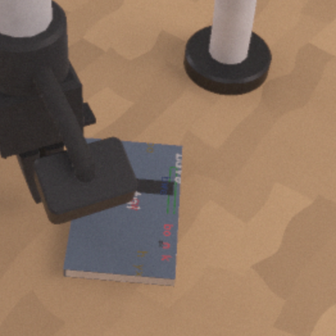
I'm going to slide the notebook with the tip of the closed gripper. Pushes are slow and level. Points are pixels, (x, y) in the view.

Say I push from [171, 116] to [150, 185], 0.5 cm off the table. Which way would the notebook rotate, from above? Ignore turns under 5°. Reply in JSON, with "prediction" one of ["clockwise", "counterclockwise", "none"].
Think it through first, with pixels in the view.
In the view, it goes mostly down.
The center of mass is at [126, 207].
The push's line passes right of the center of mass.
Pushing down, right of the center of mass, turns it clockwise.
Answer: {"prediction": "clockwise"}
